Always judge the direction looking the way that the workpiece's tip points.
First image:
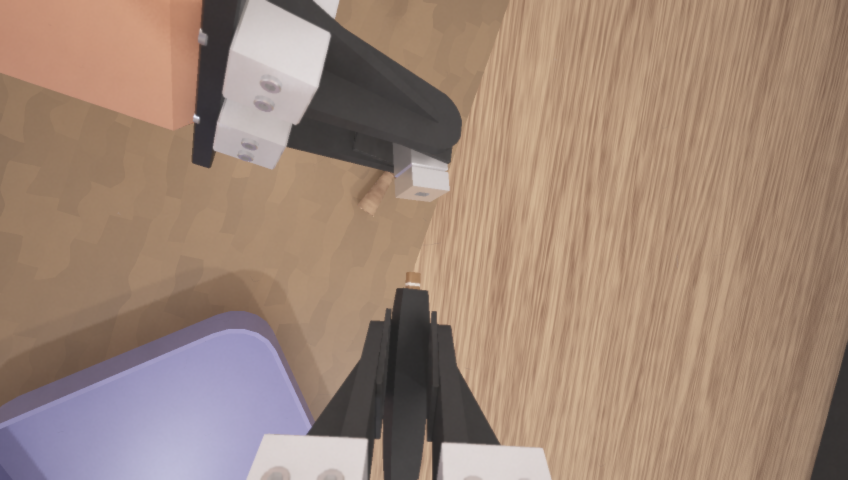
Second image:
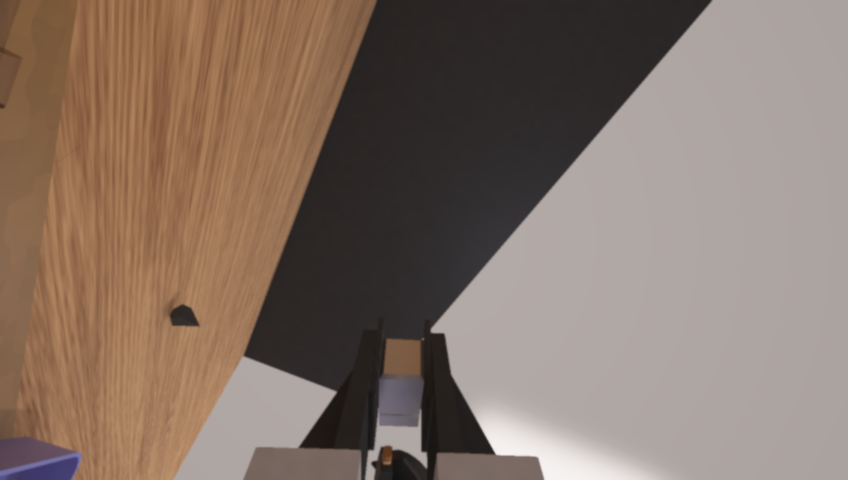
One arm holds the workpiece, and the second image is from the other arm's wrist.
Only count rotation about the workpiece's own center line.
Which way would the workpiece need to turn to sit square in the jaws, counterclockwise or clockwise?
counterclockwise
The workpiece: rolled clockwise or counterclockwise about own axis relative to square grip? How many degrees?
32° clockwise
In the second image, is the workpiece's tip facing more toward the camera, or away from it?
toward
